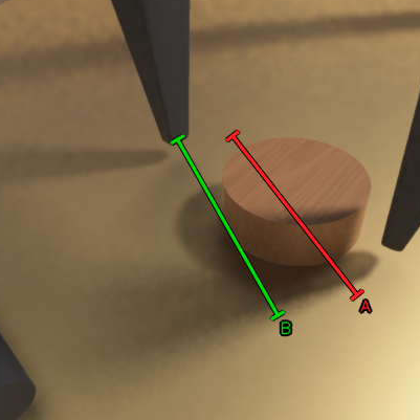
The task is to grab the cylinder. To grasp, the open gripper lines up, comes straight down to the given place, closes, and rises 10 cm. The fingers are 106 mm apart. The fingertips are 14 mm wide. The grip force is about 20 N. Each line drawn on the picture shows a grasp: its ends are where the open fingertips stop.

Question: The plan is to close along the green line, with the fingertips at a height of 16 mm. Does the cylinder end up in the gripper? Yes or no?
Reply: No
